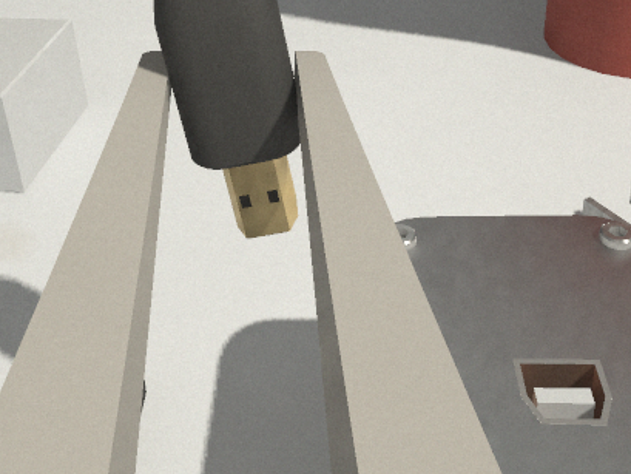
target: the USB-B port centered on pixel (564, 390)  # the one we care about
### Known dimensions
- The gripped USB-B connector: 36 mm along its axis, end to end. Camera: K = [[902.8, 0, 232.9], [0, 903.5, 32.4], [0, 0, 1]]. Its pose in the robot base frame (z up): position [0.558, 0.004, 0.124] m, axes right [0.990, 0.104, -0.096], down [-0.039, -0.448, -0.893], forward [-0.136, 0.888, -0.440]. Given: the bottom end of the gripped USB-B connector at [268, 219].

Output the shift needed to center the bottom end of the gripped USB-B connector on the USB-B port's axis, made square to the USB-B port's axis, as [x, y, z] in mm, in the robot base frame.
[34.7, -14.9, 0.0]
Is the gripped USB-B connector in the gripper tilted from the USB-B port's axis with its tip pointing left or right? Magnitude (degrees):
right, 7.5°
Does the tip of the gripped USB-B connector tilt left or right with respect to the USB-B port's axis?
right
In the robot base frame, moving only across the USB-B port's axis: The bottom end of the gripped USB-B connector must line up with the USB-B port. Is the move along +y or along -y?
-y
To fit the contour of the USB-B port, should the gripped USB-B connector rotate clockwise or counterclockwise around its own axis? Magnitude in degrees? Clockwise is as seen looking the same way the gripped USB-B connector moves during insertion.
clockwise, 5.9°
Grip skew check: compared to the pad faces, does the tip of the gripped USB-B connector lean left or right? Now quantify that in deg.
right, 12.6°
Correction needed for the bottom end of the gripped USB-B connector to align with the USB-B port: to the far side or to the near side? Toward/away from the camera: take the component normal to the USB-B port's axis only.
near side
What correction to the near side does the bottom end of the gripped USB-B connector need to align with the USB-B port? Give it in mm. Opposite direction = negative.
12.9
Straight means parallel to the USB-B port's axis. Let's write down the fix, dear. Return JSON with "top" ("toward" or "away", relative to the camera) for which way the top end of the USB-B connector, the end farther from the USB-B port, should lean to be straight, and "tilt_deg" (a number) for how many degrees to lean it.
{"top": "toward", "tilt_deg": 2.1}
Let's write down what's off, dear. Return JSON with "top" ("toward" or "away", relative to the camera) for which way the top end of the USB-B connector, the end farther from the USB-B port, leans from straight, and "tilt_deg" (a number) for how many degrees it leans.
{"top": "away", "tilt_deg": 2.1}
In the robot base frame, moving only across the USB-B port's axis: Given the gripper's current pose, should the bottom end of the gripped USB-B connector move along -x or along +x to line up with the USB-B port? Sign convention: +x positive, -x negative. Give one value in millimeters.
34.7
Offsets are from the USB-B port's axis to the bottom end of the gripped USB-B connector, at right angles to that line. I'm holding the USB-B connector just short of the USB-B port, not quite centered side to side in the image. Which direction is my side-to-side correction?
Rightward.
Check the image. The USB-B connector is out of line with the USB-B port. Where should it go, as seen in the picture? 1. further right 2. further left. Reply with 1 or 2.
1
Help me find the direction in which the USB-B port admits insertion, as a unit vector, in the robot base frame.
[0.00, 0.00, -1.00]
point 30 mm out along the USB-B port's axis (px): [583, 178]
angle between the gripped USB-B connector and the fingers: 95.7°
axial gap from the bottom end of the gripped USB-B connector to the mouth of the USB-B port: 13.6 mm
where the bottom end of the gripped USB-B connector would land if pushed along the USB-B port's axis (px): [275, 299]
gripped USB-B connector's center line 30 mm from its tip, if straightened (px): [247, 10]
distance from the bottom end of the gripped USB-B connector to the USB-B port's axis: 37.8 mm
